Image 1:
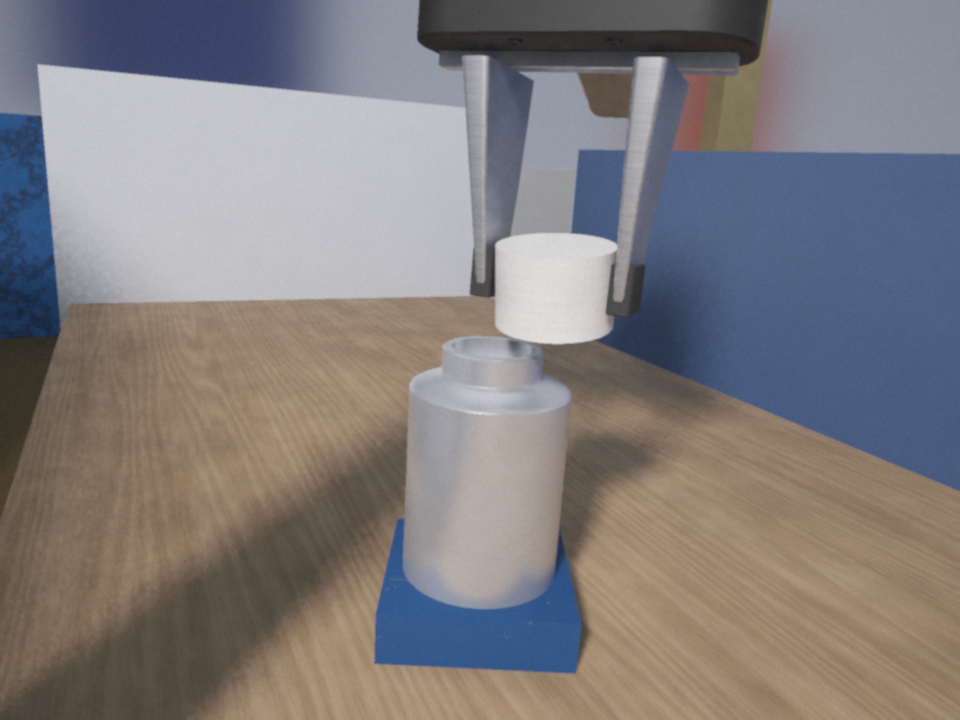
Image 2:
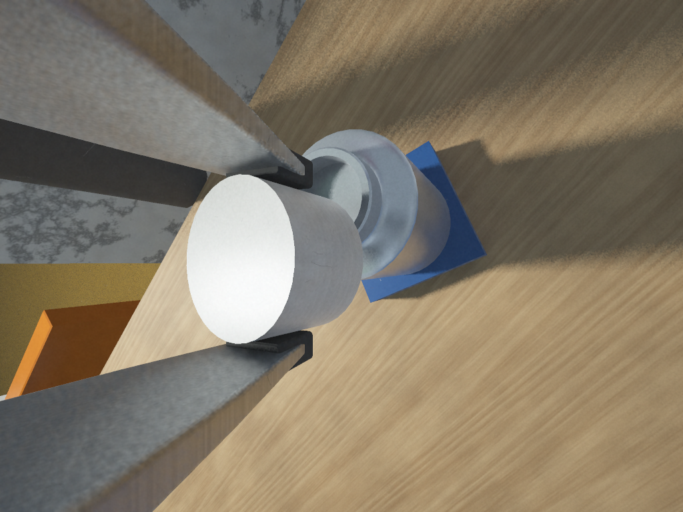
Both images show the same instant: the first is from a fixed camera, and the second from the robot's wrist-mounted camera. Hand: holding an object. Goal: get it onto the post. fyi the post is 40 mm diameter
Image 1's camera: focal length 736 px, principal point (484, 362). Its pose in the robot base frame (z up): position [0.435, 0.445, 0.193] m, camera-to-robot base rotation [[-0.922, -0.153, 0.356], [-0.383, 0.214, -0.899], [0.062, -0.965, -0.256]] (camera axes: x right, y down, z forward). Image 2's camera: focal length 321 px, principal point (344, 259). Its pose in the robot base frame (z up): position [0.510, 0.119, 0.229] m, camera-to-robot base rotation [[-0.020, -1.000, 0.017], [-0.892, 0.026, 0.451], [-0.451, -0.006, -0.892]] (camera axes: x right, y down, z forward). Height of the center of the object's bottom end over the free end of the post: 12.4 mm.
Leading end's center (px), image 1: (553, 324)
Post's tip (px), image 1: (493, 347)
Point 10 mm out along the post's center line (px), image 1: (494, 322)
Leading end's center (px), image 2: (308, 260)
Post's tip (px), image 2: (322, 199)
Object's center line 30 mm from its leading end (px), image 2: (234, 258)
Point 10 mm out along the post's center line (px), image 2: (307, 194)
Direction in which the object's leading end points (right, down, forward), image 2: [0.56, 0.02, 0.83]
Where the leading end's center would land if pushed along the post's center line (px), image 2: (326, 260)
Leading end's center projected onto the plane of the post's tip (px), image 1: (551, 355)

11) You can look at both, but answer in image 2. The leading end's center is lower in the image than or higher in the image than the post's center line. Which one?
Lower

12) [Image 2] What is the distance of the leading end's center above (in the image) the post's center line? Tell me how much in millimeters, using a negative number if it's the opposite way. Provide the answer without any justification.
-22.8

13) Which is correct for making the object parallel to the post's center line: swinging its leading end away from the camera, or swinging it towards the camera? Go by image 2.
Away

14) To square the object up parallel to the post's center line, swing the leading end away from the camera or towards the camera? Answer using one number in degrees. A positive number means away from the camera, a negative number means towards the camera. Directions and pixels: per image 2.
7

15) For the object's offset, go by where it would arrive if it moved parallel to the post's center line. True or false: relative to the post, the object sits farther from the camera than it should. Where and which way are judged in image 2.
False

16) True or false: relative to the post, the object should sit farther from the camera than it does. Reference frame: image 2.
True

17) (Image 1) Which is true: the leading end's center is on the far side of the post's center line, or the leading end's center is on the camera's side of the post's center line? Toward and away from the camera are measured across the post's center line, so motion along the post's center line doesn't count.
Camera's side

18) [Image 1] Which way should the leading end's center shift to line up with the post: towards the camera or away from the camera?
Away
